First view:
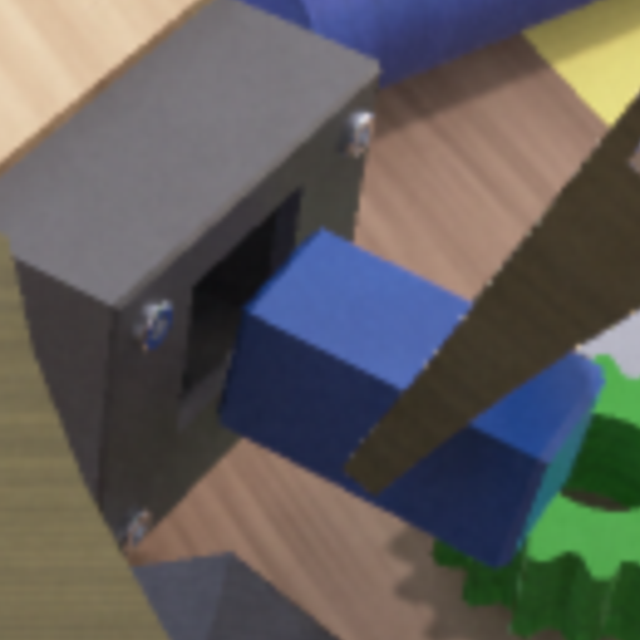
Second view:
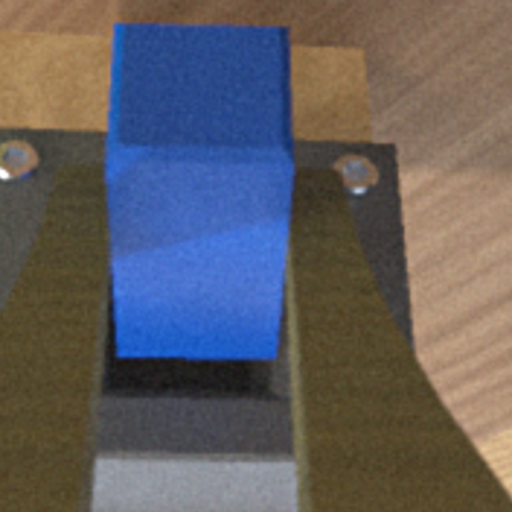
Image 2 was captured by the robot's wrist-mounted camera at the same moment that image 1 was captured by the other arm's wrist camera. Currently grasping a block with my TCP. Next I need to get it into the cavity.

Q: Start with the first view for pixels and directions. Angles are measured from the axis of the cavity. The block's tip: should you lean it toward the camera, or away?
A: away
